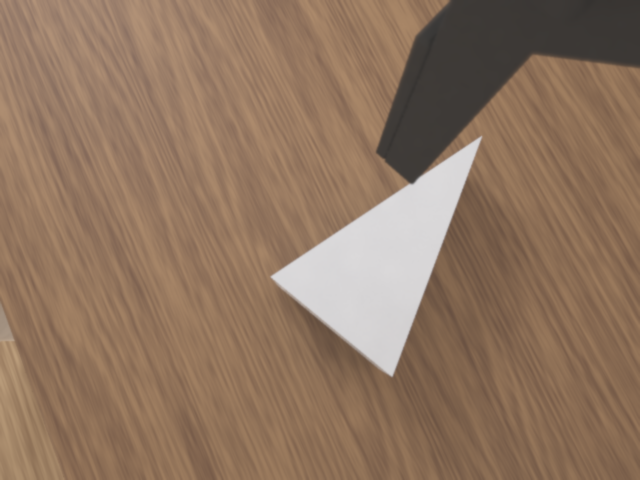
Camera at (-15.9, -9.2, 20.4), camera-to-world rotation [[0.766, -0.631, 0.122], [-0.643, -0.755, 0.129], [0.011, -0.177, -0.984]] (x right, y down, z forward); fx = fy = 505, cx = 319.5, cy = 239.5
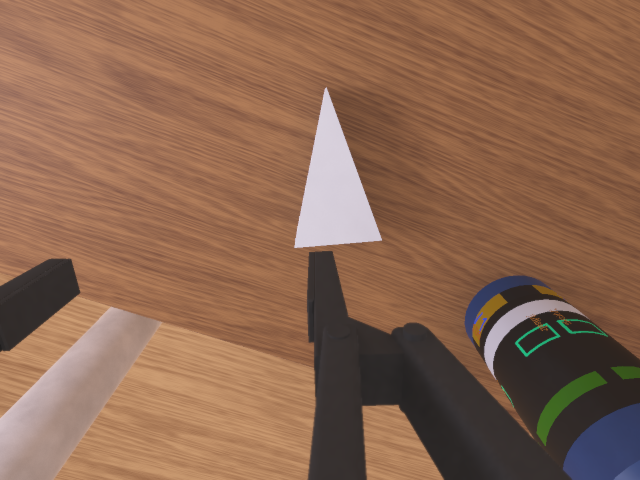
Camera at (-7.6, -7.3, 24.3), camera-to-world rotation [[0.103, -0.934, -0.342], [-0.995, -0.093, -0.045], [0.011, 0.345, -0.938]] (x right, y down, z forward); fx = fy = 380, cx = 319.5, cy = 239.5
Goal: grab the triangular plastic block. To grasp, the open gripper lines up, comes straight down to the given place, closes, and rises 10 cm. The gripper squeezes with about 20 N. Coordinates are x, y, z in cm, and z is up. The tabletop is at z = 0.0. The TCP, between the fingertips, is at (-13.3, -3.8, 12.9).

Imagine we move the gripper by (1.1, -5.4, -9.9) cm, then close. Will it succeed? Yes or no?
Yes
